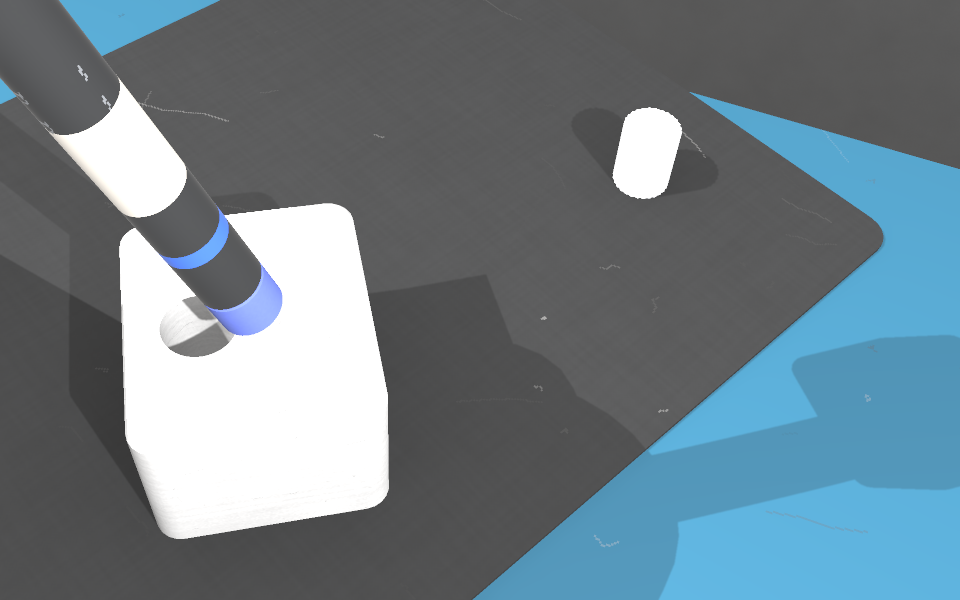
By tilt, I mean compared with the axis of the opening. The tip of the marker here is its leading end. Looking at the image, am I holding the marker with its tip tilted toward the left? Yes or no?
No

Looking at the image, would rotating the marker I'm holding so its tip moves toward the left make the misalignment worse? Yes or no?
No

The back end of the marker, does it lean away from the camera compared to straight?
No

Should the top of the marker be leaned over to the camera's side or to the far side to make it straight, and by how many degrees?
To the far side, 1.9 degrees.

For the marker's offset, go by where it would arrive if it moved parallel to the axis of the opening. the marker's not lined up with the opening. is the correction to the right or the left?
to the left

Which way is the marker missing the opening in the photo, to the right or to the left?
It's missing it to the right.

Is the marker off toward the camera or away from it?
toward
